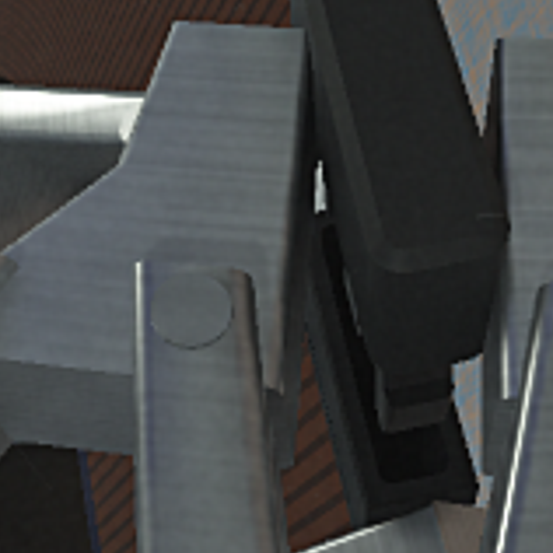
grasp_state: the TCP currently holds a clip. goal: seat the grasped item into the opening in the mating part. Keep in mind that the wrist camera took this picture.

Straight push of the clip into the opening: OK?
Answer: Yes. It's lined up and straight, so guide it straight in.
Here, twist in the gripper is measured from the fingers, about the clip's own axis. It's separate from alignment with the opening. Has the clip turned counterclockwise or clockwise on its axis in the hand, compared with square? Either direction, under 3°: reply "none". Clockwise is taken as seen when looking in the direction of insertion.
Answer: counterclockwise
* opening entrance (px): (381, 344)
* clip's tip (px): (382, 304)
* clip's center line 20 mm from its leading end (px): (384, 195)
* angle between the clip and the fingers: 90°
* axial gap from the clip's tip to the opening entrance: 0.9 cm
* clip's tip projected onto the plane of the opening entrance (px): (381, 343)
